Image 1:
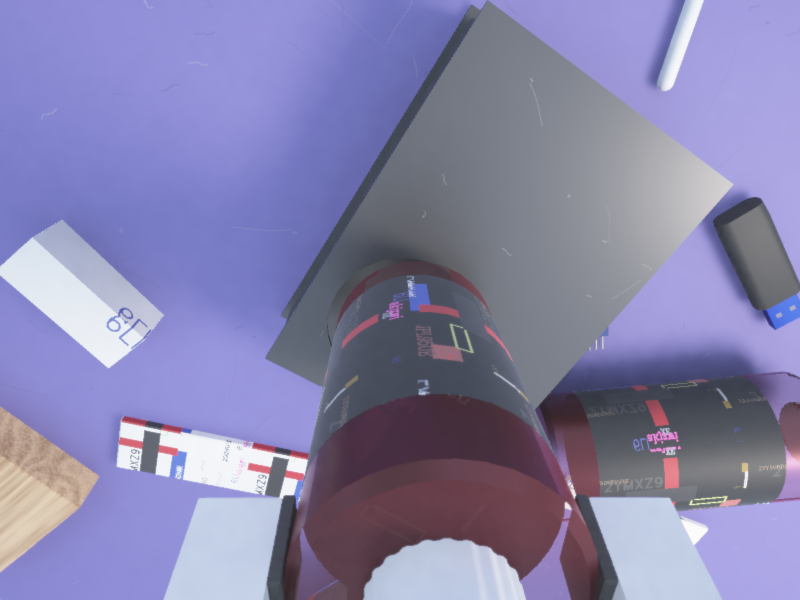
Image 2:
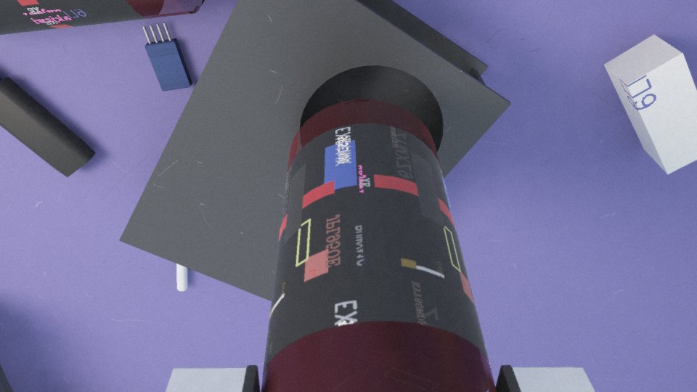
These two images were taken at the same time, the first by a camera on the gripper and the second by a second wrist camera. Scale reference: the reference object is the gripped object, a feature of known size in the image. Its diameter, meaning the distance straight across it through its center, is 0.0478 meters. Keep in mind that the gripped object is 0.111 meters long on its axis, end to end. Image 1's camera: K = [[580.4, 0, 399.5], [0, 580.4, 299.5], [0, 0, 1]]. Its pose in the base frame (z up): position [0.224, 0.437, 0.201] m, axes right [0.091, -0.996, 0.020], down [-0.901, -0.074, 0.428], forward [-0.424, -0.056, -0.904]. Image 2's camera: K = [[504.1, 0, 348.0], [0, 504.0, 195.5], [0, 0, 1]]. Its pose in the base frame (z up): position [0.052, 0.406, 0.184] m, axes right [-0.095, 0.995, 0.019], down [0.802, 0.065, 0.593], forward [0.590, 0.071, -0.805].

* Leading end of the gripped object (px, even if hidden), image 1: [414, 333]
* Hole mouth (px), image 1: [402, 328]
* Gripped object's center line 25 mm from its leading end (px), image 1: [418, 371]
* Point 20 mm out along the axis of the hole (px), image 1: [403, 360]
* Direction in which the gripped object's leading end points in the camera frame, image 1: [-0.02, -0.35, 0.94]
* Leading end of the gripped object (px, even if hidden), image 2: [362, 159]
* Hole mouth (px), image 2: [371, 134]
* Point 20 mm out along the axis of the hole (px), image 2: [375, 166]
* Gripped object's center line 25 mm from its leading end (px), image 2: [365, 212]
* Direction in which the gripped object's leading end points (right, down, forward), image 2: [-0.02, -0.66, 0.75]
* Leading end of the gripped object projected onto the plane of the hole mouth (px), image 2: [361, 143]
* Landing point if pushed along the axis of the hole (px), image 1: [412, 318]
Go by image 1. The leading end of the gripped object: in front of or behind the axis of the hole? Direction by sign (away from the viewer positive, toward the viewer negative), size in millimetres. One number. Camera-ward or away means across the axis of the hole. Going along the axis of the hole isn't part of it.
-3.4
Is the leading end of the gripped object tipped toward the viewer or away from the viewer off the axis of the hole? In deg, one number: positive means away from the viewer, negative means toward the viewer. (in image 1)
4.9
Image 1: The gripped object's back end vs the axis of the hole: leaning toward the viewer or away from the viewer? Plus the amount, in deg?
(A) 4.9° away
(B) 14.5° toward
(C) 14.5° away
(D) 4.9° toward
D
